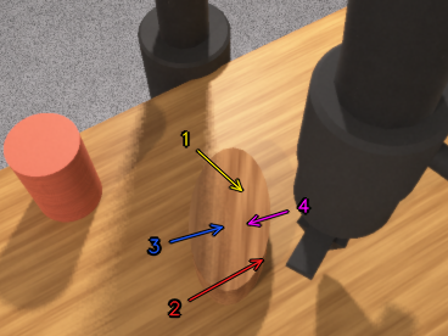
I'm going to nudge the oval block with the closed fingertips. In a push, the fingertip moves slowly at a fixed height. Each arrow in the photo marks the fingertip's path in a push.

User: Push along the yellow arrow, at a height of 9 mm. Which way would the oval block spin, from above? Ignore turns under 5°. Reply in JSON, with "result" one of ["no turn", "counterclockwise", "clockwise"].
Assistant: {"result": "clockwise"}
